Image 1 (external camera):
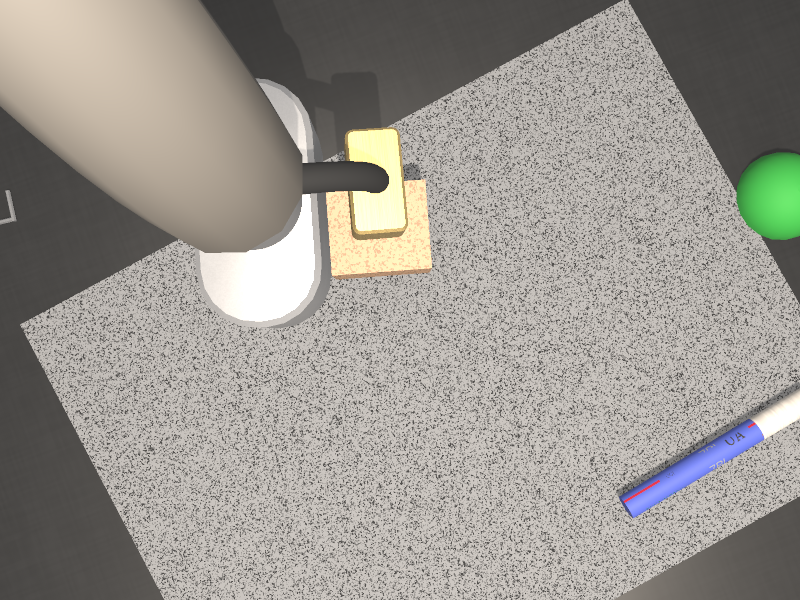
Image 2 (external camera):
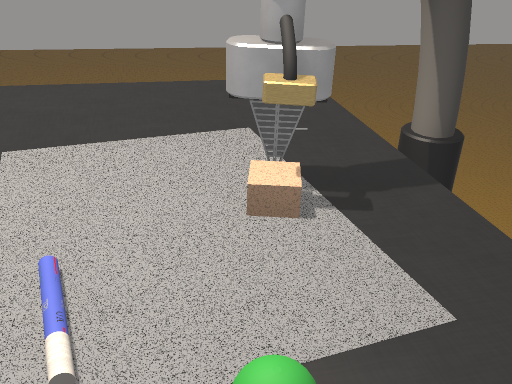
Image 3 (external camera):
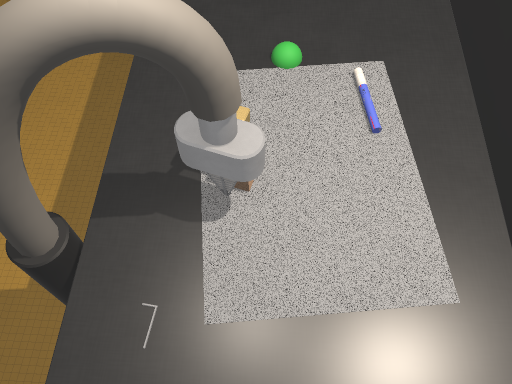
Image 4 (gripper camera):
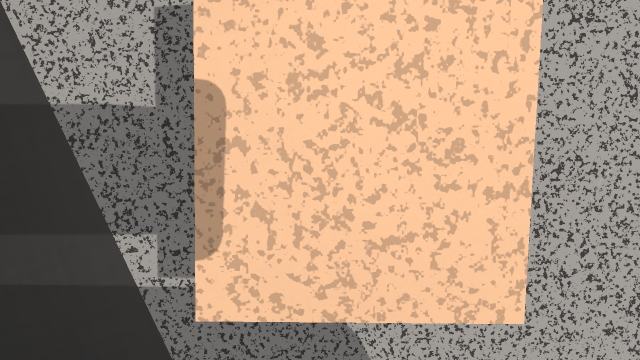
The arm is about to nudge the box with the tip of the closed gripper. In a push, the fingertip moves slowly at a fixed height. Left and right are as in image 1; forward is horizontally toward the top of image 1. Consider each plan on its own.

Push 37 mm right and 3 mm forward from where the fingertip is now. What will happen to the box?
It slides along with almost no turn.

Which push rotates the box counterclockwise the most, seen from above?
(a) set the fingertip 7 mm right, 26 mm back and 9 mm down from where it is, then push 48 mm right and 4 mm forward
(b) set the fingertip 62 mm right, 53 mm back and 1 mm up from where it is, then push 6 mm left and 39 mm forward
(a)

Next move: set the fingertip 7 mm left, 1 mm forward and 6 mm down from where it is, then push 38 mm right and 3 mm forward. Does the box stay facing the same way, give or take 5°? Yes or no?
Yes

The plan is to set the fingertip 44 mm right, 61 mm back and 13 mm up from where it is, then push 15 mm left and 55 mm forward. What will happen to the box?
It slides, and turns clockwise by about 25° (seen from above).

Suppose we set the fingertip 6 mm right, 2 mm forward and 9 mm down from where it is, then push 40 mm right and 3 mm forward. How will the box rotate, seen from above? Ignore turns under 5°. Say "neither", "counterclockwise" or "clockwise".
neither

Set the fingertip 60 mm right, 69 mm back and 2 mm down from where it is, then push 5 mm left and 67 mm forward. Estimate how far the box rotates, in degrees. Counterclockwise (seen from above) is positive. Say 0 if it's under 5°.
0
